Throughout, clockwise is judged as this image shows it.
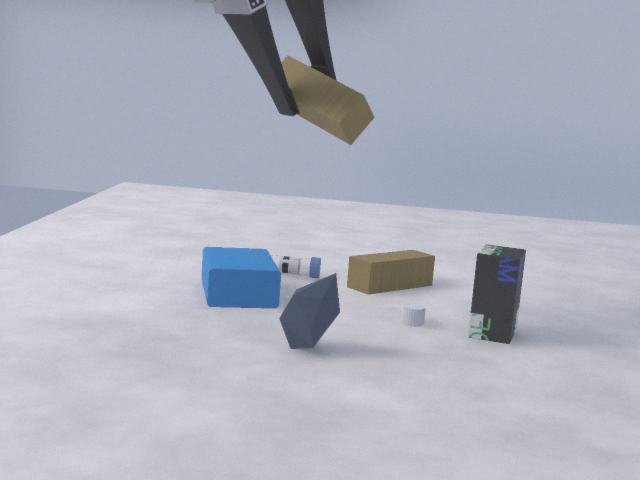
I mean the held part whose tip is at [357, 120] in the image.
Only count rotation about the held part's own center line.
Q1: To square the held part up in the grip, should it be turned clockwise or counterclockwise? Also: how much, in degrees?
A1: 21° clockwise
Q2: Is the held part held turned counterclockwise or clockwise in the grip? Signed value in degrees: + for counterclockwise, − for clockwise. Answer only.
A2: 21
